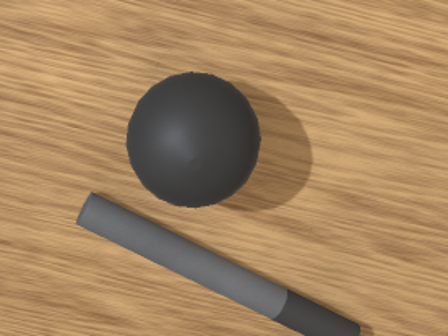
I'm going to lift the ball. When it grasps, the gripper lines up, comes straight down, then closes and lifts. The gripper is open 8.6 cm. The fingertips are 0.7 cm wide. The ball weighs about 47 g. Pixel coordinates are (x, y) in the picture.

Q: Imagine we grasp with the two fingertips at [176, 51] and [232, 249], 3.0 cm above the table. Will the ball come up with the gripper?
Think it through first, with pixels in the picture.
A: Way in: clear.
The fingers overlap it by 2.3 cm from their tips.
Width at the pads: 5.2 cm
Once gripped, the pads press on it about 10° from head-on.
Weight: about 47 g
Center of mass: [193, 140], 0.3 cm horizontally from the middle of where it's gripped
The pads can hold that.
Answer: Yes
